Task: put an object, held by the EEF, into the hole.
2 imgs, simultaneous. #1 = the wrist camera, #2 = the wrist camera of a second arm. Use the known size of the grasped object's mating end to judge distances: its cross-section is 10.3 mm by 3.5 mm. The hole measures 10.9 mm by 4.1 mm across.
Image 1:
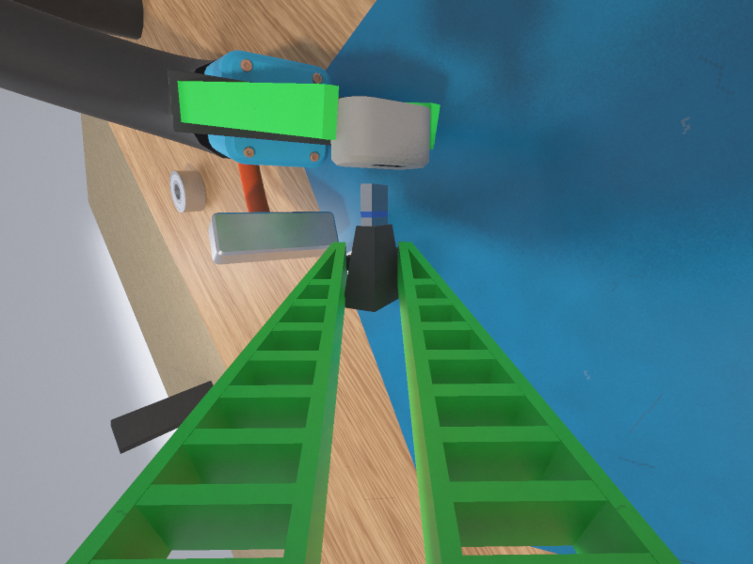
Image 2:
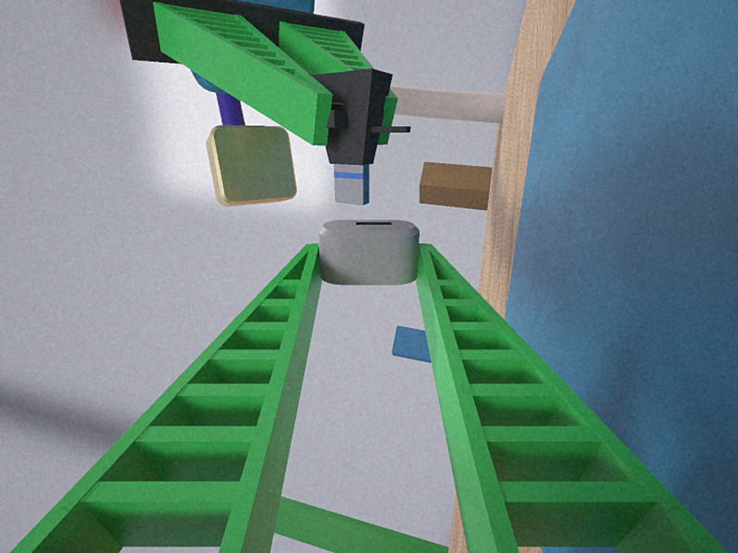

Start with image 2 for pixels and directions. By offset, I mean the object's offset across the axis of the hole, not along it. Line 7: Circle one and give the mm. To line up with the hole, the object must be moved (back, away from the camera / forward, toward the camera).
Forward, toward the camera, 3 mm

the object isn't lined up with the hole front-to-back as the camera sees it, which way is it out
back, away from the camera

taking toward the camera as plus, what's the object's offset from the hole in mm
-3 mm

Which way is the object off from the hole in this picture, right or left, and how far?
Left, 7 mm

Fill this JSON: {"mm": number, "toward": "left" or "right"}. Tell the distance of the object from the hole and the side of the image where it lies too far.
{"mm": 7, "toward": "left"}
